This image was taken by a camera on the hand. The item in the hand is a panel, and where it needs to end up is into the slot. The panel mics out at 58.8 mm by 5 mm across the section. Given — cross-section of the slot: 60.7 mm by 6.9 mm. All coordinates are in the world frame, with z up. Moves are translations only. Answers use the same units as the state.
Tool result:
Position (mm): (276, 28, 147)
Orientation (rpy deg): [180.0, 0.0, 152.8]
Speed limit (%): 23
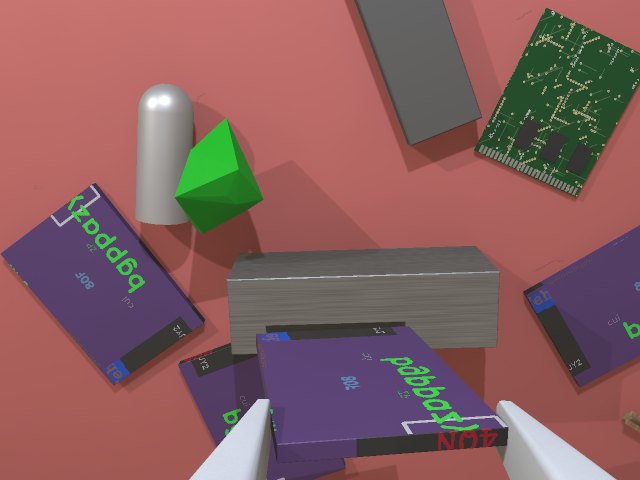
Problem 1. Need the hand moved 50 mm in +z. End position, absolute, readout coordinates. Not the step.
(276, 28, 197)

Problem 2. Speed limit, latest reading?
23%
